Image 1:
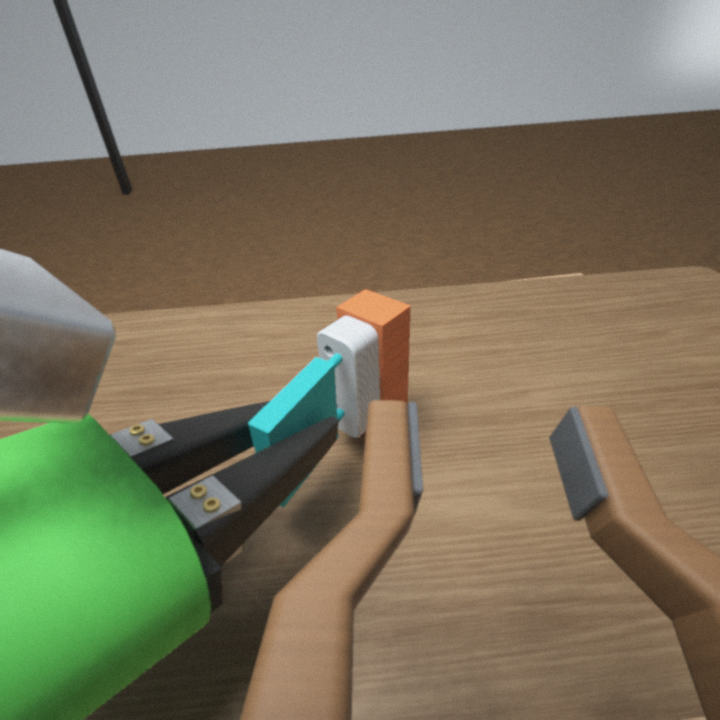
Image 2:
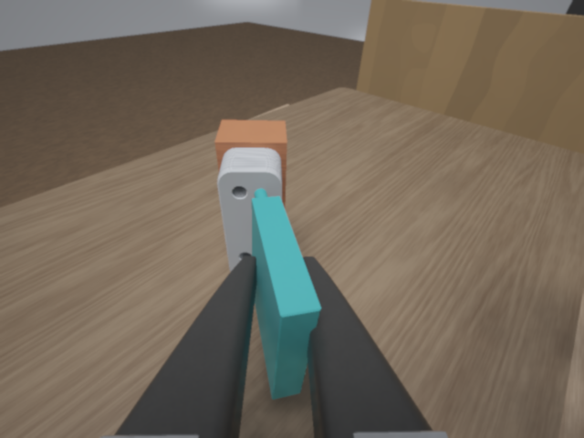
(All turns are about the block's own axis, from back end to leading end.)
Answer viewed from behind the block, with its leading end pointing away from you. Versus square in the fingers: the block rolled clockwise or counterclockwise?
clockwise

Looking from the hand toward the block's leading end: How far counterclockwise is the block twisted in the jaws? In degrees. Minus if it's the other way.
-3

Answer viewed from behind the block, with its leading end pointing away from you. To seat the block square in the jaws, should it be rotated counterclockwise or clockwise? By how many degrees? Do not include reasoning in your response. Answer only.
counterclockwise, 3°
